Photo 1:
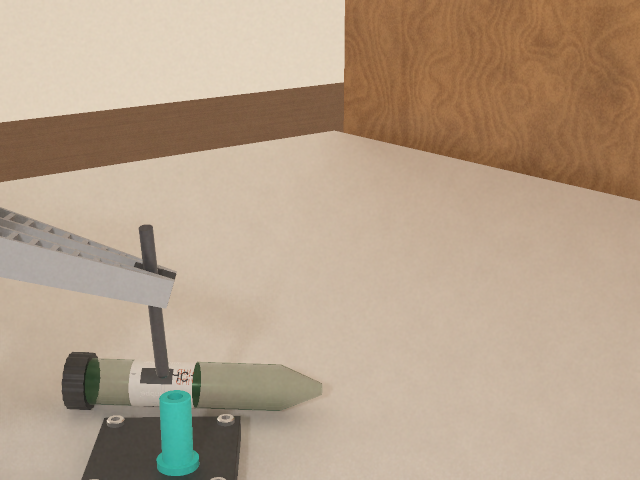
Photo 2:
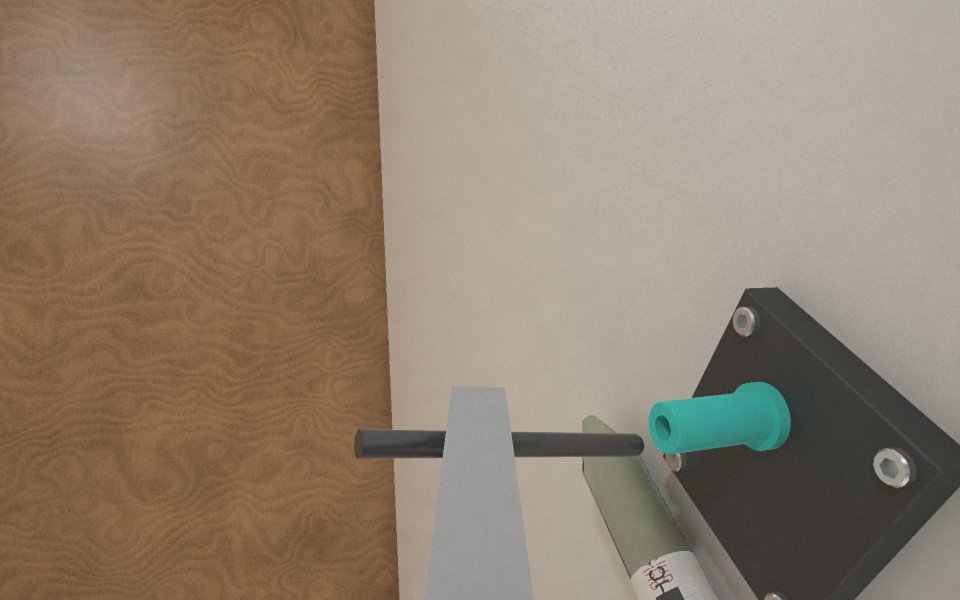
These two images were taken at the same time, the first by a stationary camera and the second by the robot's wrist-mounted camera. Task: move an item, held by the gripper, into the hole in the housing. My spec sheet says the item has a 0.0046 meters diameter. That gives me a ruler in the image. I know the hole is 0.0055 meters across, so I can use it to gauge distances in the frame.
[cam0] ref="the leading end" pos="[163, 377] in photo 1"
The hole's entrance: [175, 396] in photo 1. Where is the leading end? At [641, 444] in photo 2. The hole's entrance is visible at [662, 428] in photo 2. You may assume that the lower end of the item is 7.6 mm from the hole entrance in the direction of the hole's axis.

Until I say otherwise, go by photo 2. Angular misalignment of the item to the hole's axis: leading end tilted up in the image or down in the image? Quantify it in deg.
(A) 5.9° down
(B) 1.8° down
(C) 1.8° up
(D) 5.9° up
A

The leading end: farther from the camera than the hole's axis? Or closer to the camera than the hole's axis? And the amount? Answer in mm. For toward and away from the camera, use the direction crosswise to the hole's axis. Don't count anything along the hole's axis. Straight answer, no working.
closer, 2.5 mm

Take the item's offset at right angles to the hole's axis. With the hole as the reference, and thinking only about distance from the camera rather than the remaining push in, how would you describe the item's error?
Closer to the camera than the target

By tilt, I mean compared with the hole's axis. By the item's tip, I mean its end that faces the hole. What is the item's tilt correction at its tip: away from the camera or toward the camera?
The tip needs 10.0° toward the camera.

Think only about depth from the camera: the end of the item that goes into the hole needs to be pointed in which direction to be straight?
Toward the camera

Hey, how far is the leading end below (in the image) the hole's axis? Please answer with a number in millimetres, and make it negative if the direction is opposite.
2.8
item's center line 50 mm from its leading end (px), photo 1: [148, 252]
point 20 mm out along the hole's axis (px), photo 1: [172, 343]
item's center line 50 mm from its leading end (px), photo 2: [412, 444]
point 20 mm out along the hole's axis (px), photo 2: [578, 438]
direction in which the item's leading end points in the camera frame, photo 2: [0.88, 0.11, 0.46]
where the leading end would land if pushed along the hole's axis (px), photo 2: [672, 440]
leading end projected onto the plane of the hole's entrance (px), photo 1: [164, 396]
